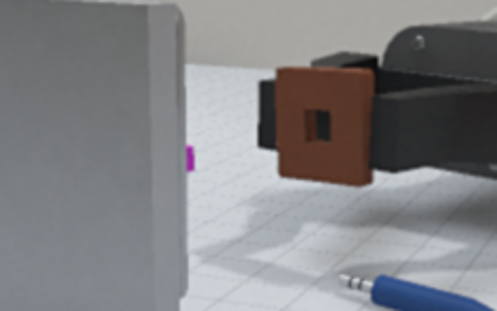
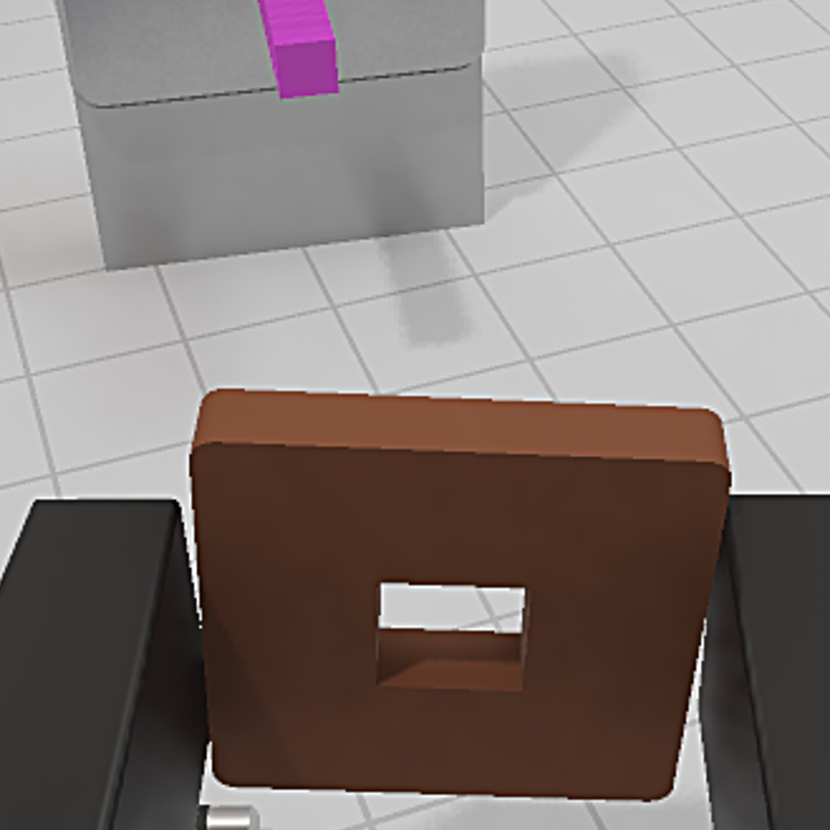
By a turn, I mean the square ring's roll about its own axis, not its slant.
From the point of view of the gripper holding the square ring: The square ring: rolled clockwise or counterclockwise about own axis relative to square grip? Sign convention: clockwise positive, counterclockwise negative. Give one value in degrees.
+4
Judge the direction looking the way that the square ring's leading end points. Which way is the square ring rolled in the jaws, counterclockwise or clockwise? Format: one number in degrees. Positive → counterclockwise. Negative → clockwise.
-4
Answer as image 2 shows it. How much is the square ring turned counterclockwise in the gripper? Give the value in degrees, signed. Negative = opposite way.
-4
